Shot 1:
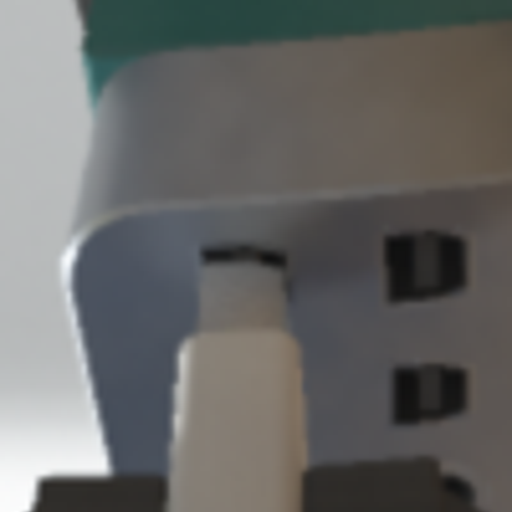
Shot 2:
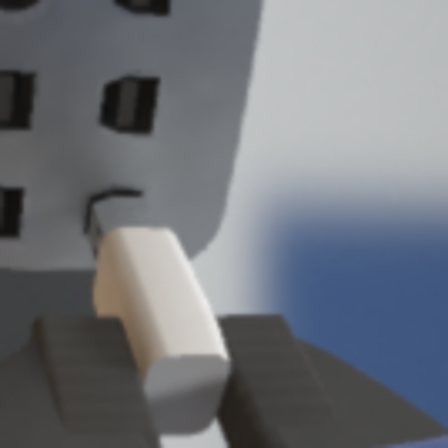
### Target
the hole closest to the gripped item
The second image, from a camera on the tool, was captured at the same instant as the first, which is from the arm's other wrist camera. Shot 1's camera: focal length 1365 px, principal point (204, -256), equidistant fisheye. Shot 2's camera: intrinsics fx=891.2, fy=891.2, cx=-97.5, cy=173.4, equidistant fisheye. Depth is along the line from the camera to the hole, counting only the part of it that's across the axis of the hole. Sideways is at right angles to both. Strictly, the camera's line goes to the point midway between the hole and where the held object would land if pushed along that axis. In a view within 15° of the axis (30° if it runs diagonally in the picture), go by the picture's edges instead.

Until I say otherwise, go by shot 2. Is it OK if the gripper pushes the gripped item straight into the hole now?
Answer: Yes. It's lined up and straight, so push it straight in.

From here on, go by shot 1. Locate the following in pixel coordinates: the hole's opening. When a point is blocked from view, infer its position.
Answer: (246, 281)

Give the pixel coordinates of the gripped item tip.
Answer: (246, 294)

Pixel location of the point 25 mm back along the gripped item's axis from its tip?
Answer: (240, 489)

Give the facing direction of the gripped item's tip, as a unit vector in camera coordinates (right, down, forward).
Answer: [0.04, -0.28, 0.96]

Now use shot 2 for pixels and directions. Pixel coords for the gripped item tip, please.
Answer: (115, 220)

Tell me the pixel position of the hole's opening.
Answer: (112, 215)

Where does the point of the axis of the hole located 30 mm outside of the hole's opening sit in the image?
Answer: (162, 344)

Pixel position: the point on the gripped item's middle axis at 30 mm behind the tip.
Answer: (166, 354)

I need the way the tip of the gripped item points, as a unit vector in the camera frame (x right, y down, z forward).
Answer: [0.01, -0.46, 0.89]

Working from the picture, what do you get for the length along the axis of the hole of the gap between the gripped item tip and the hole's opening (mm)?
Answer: 2 mm

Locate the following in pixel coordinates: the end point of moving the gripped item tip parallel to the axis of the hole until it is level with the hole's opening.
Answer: (112, 214)

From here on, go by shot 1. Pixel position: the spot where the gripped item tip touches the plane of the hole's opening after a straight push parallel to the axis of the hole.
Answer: (246, 282)

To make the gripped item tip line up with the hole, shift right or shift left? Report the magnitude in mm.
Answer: 0 mm
